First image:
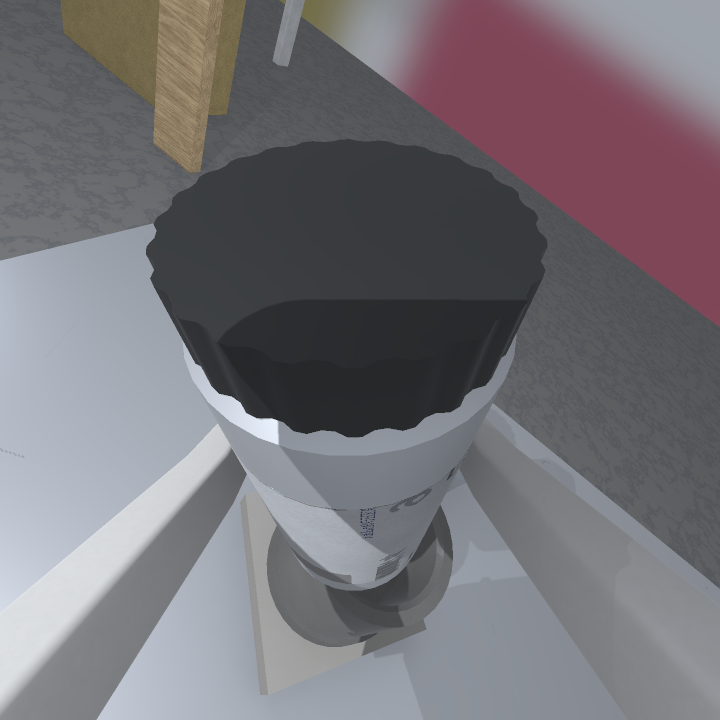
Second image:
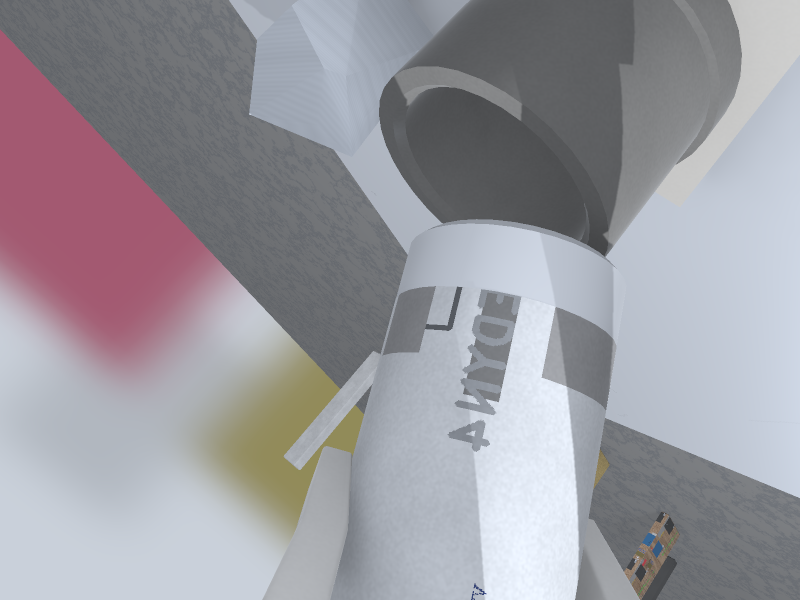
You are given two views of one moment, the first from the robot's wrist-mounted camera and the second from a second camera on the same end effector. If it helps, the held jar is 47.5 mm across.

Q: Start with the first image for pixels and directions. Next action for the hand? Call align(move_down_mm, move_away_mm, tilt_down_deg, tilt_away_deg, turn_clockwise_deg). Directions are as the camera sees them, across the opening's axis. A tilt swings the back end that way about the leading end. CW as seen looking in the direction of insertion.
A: align(10.7, 13.3, 12, 22, 0)

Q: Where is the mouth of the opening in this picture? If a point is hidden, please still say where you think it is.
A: (385, 529)

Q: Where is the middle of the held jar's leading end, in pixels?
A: (354, 513)

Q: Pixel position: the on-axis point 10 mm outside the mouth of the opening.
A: (398, 521)

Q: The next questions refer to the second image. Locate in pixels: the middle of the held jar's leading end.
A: (515, 265)

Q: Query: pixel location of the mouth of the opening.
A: (484, 184)

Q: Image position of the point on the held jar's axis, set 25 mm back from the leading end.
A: (491, 373)

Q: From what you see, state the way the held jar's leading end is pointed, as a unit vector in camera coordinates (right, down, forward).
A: [0.25, -0.93, 0.28]

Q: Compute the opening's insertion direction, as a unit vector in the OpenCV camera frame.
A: [0.63, -0.72, 0.29]

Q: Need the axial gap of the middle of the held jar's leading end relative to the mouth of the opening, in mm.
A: 9.2

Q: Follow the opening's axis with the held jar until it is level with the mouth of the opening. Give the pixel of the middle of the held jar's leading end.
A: (539, 236)

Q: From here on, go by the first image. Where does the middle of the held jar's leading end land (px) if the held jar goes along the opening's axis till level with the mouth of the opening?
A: (344, 521)
